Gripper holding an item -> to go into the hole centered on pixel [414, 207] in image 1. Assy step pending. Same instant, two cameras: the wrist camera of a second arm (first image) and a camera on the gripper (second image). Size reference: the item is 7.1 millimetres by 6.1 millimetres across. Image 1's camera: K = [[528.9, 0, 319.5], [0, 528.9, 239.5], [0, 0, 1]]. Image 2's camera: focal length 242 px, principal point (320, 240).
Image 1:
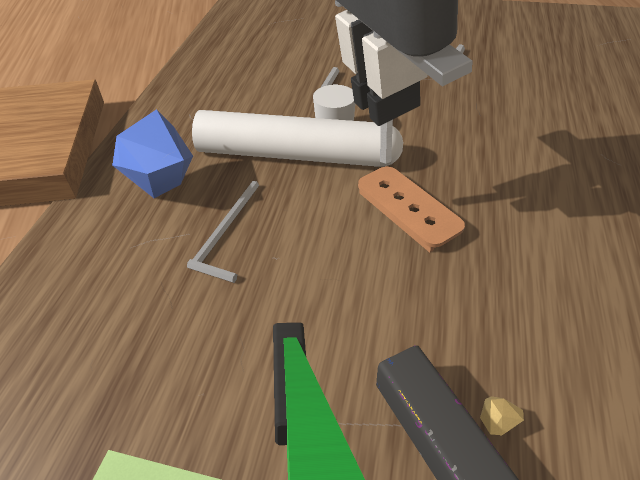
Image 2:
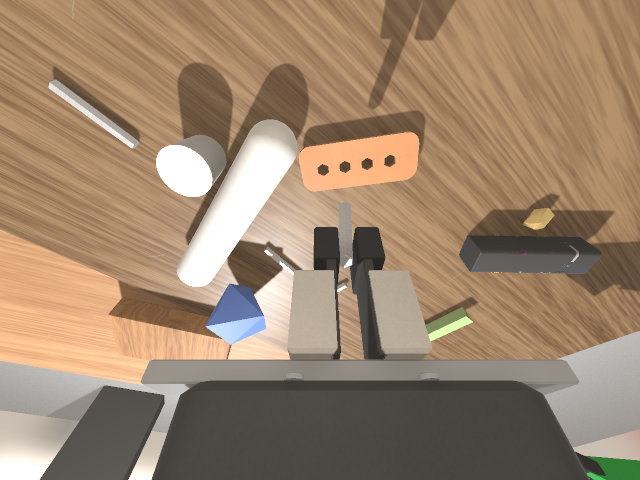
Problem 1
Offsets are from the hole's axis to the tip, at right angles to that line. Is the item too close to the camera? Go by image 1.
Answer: No.
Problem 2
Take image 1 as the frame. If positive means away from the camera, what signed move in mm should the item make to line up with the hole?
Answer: -3.9 mm
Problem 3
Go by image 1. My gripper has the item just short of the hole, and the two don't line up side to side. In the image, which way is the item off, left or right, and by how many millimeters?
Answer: Left, 19.4 mm
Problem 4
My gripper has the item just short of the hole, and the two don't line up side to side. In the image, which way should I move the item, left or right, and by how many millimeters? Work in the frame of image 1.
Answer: Right, 19.4 mm
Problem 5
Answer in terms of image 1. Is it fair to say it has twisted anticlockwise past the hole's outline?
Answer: No
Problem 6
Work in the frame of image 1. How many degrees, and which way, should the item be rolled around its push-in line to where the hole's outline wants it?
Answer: 9° counterclockwise.
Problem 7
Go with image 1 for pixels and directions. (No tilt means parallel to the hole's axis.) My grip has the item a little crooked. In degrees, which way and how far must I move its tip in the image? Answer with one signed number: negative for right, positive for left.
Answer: 2°
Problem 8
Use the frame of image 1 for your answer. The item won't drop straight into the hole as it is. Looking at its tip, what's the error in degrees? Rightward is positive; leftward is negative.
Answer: +2°
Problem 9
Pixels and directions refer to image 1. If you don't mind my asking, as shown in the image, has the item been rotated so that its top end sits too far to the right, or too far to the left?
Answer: Its top end sits 2° too far to the left.
